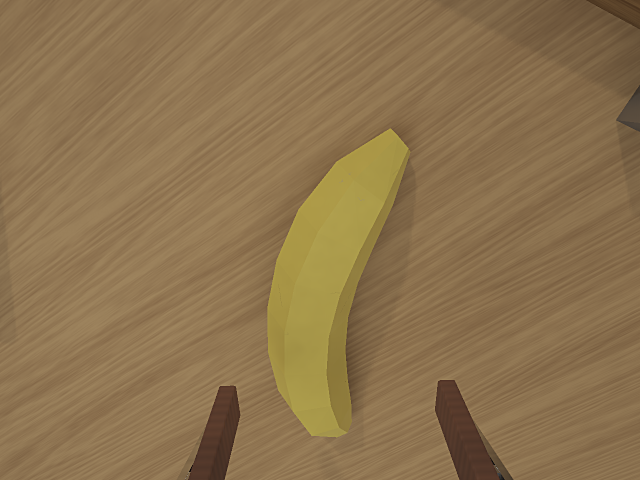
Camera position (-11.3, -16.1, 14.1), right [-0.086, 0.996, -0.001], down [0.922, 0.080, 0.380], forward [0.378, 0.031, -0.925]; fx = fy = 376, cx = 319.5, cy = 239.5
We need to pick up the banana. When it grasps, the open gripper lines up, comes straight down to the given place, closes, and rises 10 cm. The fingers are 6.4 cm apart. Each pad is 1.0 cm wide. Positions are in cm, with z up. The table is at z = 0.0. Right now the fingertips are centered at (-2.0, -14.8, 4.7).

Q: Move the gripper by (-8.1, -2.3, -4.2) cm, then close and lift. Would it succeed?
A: No

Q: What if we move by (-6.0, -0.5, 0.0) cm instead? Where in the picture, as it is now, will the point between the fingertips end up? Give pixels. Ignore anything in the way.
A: (341, 223)

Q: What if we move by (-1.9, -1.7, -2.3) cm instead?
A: (293, 305)
